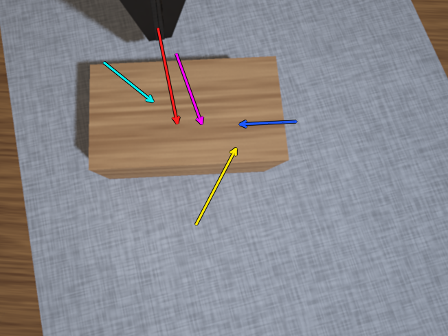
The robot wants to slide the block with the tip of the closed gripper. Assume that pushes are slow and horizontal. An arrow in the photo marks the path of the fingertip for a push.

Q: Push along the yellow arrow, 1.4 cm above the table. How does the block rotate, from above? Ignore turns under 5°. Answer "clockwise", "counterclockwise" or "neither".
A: counterclockwise
